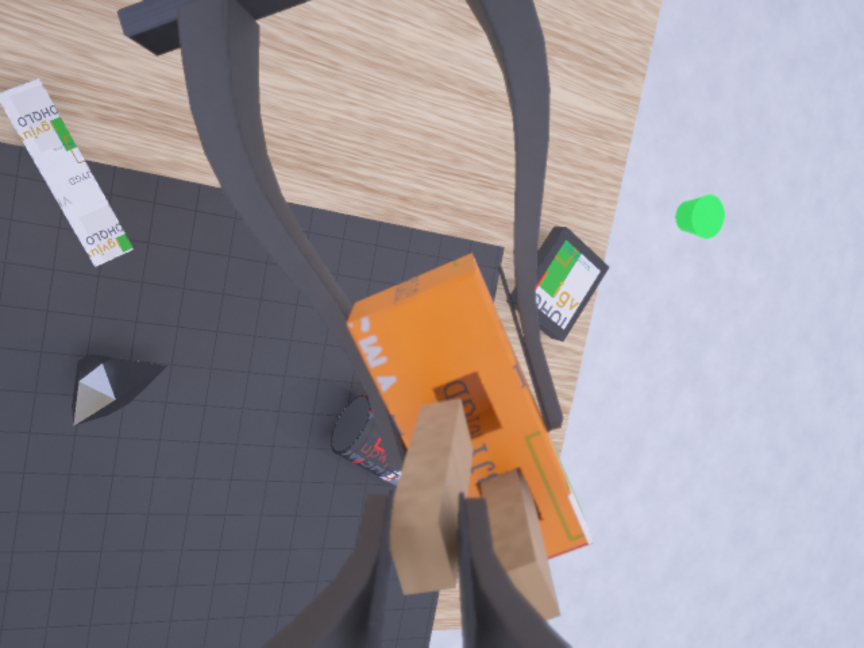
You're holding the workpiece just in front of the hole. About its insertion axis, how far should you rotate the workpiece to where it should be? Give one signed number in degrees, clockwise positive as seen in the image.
-10.2°
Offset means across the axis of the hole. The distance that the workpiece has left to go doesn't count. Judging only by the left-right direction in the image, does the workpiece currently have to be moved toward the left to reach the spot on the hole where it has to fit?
No
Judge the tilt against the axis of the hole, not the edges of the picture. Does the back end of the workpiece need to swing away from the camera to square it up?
No
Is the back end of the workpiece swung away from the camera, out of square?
Yes
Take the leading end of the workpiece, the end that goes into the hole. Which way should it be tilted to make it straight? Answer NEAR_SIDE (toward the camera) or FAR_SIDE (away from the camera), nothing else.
FAR_SIDE
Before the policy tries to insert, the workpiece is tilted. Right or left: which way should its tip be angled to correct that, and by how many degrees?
Left, 6.1 degrees
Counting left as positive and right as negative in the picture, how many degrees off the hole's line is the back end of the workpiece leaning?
6.1°
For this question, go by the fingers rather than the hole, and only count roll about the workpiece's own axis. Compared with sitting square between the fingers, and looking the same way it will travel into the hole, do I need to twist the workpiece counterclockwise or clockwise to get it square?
clockwise
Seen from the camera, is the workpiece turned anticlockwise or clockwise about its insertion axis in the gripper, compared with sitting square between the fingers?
Anticlockwise
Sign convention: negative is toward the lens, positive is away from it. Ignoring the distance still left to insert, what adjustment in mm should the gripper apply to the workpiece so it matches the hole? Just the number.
-3
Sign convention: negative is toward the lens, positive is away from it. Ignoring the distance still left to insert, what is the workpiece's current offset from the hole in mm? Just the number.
3
